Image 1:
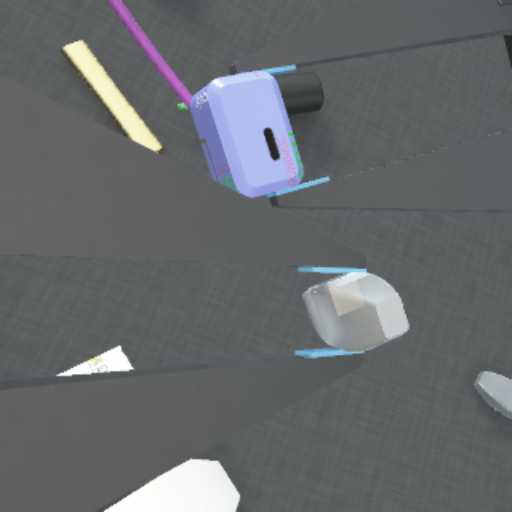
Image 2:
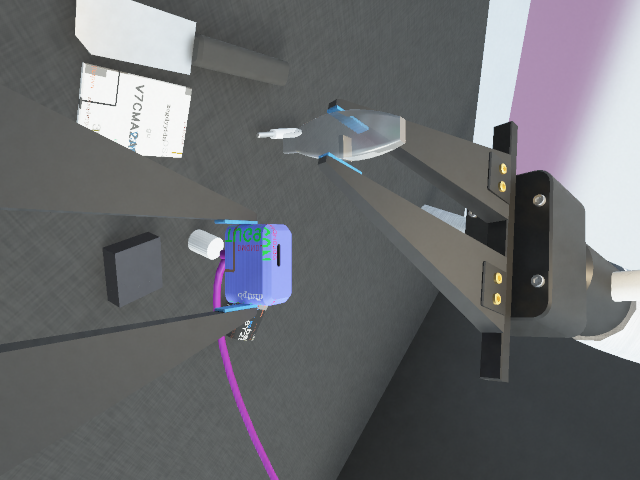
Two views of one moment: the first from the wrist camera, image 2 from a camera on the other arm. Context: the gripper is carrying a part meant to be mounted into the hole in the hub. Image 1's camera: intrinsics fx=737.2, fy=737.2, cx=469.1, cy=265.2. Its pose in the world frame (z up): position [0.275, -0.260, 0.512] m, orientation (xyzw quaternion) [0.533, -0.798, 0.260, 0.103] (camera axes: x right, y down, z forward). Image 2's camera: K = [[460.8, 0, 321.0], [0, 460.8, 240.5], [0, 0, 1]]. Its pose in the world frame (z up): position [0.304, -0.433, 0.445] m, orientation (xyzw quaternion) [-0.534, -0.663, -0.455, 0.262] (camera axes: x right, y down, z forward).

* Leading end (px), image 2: [284, 143]
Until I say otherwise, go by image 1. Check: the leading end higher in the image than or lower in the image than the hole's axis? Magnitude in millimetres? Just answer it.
34.3 mm lower
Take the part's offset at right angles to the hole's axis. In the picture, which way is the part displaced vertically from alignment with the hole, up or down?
Down
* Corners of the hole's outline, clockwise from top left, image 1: [263, 129], [270, 127], [280, 158], [273, 160]
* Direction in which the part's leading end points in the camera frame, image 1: [-0.55, 0.00, 0.83]
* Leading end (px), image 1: [309, 305]
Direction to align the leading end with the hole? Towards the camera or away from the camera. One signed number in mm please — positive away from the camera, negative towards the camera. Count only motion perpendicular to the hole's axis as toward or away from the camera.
-3.3
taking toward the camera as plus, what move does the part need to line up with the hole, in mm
+3.3 mm
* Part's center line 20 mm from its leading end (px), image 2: [342, 137]
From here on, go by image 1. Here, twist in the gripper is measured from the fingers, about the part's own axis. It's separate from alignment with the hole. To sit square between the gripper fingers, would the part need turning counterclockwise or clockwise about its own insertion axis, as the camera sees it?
Clockwise
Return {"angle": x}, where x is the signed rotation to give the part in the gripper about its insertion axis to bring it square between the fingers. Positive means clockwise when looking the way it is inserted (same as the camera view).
{"angle": 21}
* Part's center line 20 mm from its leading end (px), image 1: [348, 310]
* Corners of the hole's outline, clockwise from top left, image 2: [277, 244], [280, 244], [280, 265], [277, 266]
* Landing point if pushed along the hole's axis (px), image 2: [283, 143]
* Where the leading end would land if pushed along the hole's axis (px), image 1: [308, 305]
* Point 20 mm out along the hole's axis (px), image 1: [307, 129]
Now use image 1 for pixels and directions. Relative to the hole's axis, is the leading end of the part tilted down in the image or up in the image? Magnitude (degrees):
0 deg
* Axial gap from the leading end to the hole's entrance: 0.1 mm
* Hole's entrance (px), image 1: [271, 144]
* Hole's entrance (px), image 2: [278, 255]
